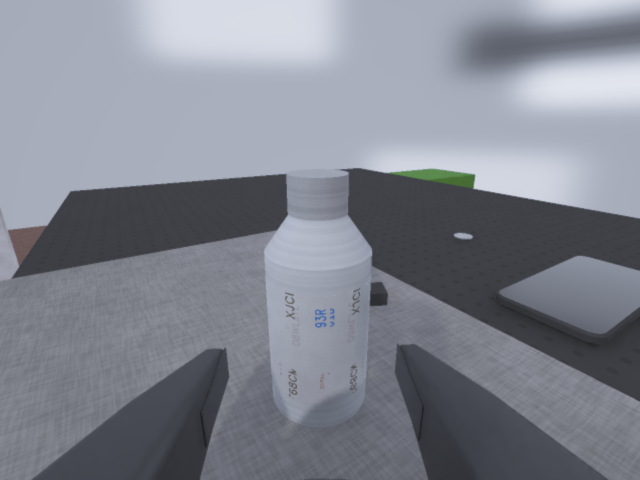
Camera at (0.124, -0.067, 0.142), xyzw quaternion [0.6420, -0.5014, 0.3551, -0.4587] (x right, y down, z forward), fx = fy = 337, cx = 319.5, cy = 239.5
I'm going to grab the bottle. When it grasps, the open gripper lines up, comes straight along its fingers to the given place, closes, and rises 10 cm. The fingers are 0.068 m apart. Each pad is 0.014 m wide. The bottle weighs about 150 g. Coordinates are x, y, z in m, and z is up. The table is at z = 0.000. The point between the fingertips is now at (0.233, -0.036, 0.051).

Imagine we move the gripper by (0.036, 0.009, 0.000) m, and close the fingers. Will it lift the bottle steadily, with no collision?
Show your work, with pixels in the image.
Open fingertips: (247, 313) and (380, 311)
Their height above the table: 0.051 m
Way in: clear.
The fingers overlap it by 0.023 m from their tips.
Width at the pads: 0.050 m
Once gripped, the pads press on it about 5° from head-on.
Weight: about 150 g
Center of mass: (318, 309)
The pads can hold that.
Answer: Yes.
